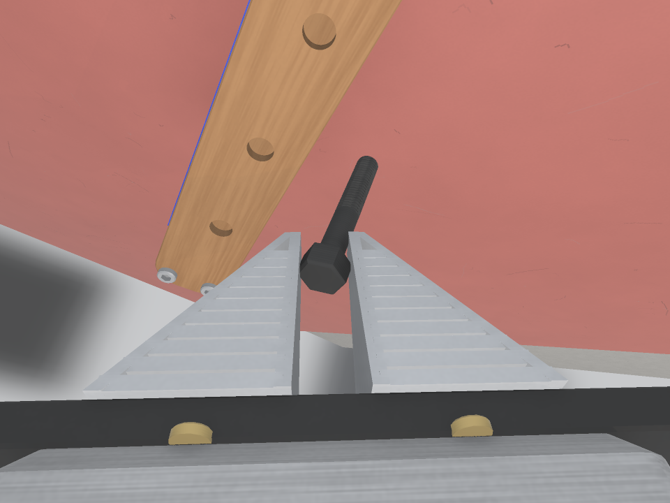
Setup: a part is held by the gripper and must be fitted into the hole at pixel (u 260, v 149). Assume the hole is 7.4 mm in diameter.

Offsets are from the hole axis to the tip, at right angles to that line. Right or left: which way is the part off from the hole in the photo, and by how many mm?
Right, 29.4 mm
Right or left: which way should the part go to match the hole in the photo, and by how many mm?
Left, 29.4 mm
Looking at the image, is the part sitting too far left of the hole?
No
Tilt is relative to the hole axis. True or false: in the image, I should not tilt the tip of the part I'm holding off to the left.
False
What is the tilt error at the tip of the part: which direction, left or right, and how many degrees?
Right, 13.6°
